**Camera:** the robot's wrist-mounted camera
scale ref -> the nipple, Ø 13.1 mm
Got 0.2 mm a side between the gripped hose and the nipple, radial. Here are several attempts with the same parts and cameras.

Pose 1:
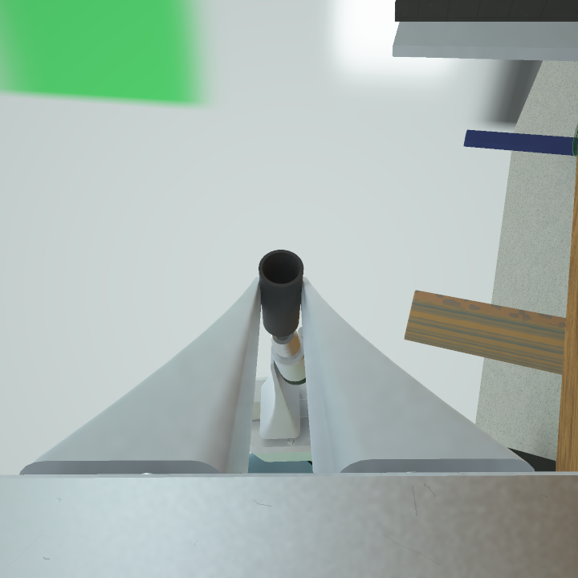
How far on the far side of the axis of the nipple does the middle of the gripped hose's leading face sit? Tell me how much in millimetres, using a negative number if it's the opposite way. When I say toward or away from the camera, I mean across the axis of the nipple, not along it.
1.7
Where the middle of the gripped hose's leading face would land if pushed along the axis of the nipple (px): [284, 330]
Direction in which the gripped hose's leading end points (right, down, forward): [-0.02, 0.52, 0.85]

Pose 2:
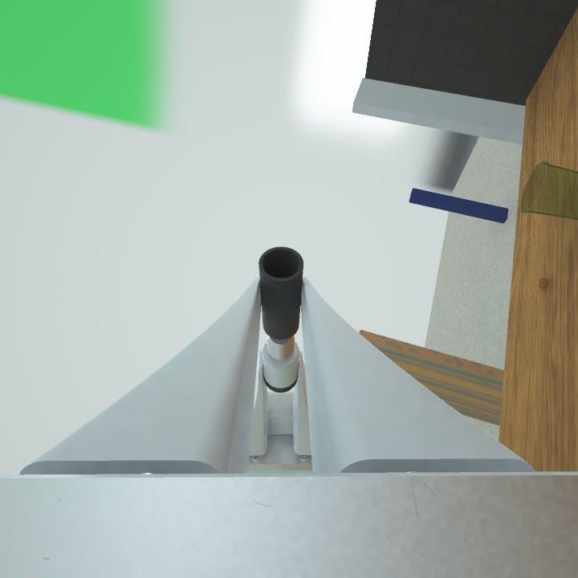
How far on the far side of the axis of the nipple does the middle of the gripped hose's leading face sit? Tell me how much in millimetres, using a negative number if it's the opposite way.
0.0
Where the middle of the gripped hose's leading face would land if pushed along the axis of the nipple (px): [280, 334]
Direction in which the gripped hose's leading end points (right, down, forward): [-0.02, 0.59, 0.81]

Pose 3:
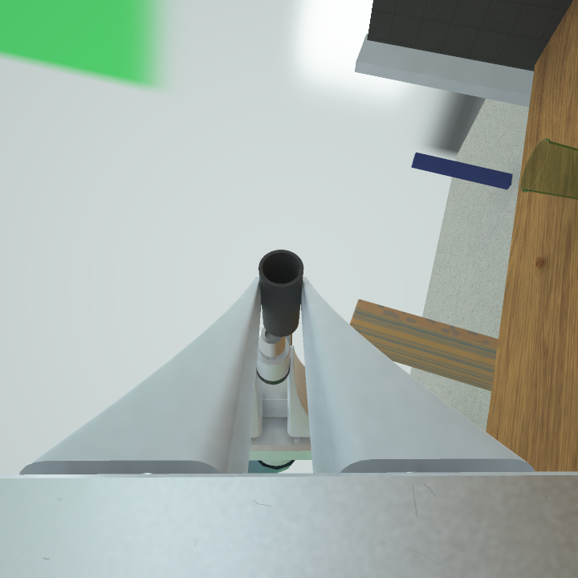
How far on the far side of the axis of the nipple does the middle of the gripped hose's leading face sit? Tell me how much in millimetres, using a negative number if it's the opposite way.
1.0
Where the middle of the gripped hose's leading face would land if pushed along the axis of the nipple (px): [280, 331]
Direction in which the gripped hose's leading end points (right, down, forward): [-0.02, 0.52, 0.85]

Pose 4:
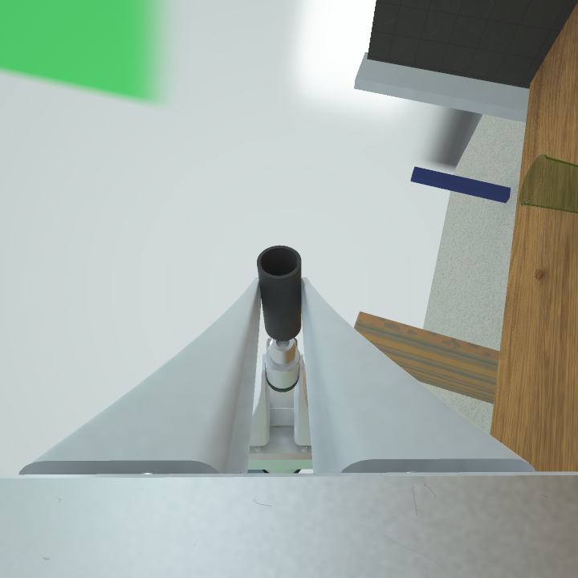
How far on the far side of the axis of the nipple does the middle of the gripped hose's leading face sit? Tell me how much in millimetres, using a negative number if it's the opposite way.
-2.1
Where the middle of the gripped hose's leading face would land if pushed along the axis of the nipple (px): [282, 345]
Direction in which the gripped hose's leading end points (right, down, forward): [0.02, 0.62, 0.78]

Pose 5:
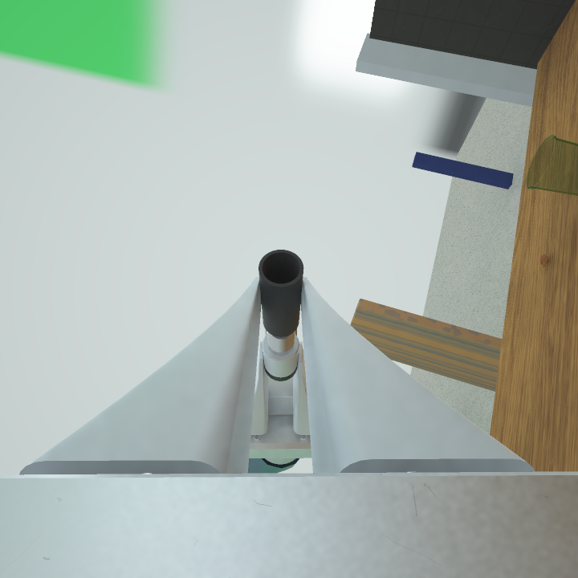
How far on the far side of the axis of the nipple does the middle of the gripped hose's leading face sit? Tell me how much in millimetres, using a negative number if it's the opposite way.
0.1
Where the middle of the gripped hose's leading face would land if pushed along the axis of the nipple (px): [280, 328]
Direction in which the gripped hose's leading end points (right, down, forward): [-0.02, 0.52, 0.85]

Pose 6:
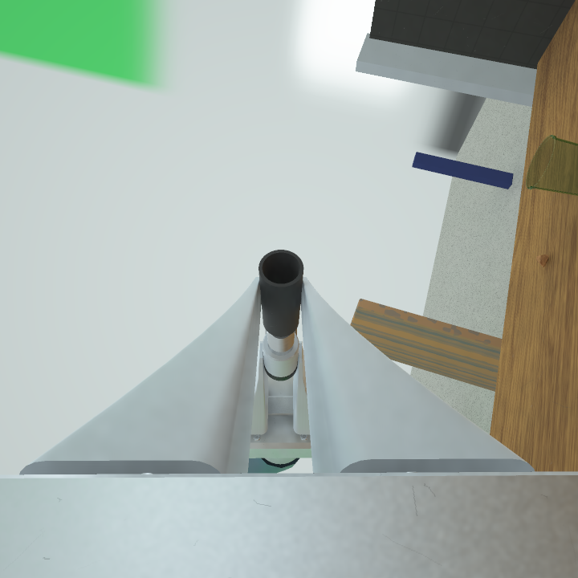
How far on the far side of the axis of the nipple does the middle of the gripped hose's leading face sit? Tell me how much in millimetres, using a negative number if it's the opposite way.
0.0
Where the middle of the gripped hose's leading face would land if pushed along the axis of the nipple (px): [280, 328]
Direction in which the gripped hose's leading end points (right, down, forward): [-0.02, 0.52, 0.85]

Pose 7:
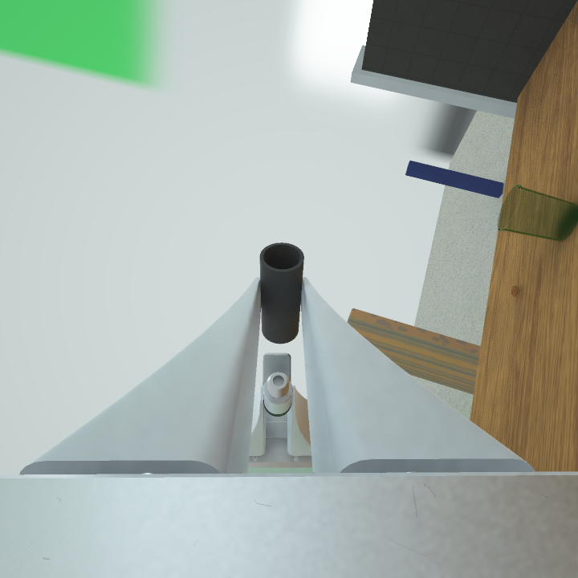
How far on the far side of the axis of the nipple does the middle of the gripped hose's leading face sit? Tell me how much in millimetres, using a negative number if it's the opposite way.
0.0
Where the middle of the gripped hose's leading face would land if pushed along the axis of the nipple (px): [278, 380]
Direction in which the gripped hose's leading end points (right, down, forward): [-0.03, 0.70, 0.71]

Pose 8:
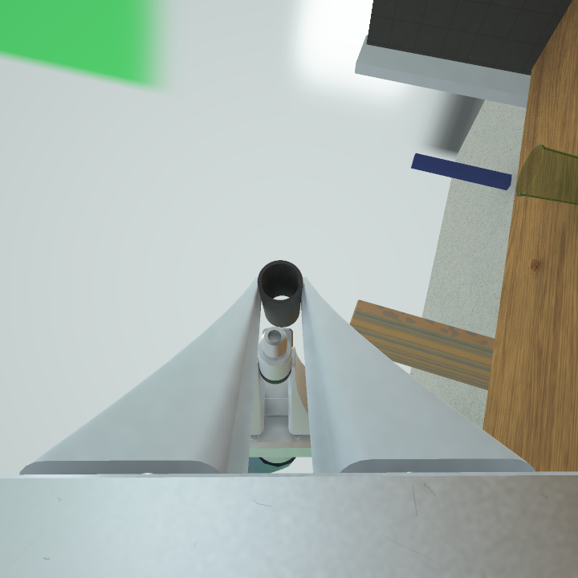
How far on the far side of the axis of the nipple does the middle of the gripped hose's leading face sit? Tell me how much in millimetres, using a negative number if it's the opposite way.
2.7
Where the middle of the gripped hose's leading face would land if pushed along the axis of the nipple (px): [281, 330]
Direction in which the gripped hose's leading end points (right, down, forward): [0.00, 0.29, 0.96]
